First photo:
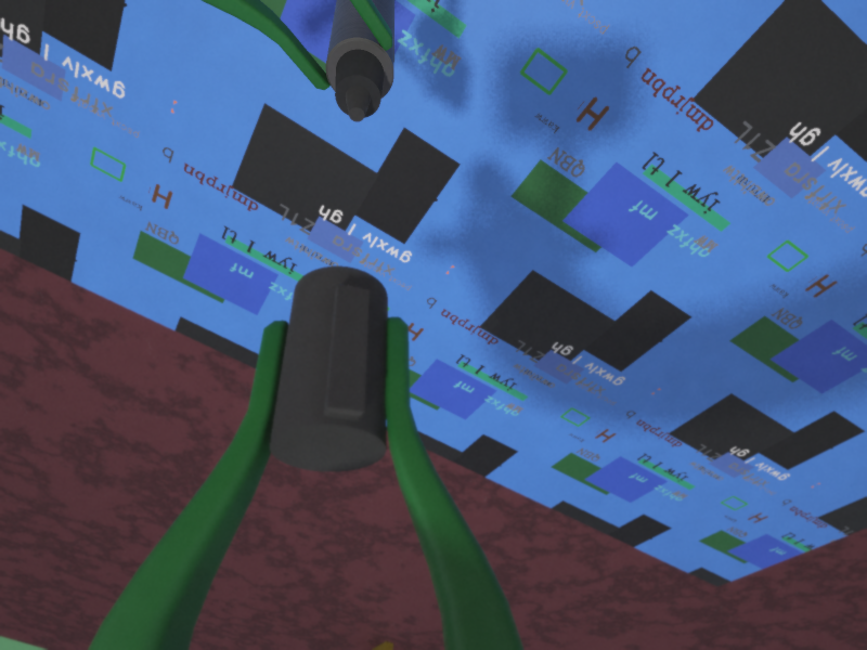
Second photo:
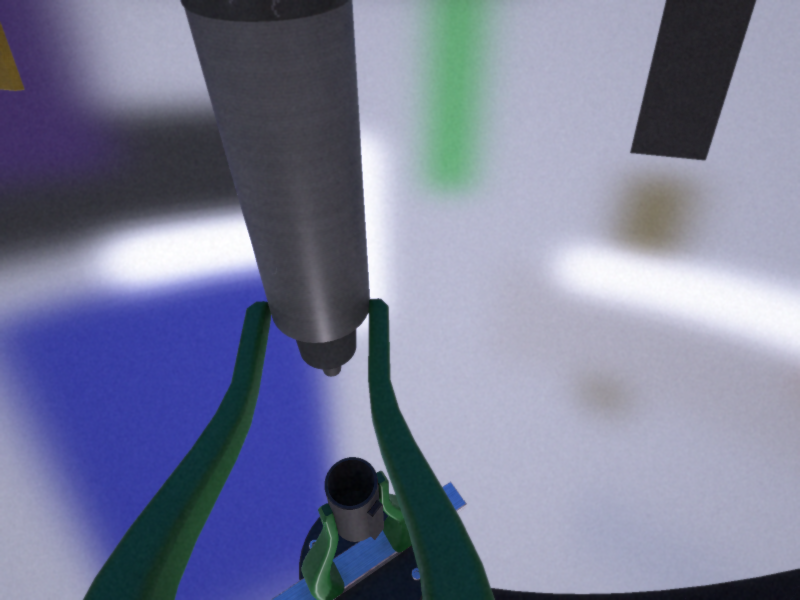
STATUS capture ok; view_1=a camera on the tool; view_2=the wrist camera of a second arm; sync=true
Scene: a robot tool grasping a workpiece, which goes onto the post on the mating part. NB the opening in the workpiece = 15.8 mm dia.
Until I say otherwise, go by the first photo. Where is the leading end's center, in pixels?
(341, 296)

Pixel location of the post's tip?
(356, 114)

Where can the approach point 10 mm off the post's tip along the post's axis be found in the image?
(354, 135)

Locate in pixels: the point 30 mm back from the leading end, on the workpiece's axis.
(329, 439)

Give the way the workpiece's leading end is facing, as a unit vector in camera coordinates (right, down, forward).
[-0.05, -0.79, 0.61]

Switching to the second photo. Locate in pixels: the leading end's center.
(351, 482)

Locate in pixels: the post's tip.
(332, 369)

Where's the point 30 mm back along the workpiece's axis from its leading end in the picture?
(356, 514)

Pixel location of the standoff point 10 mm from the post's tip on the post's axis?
(336, 392)

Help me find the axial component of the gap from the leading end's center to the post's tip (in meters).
0.065 m

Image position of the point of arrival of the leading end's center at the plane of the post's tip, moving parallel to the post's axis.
(332, 369)

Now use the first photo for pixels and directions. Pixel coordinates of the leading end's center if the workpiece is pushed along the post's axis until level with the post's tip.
(356, 114)
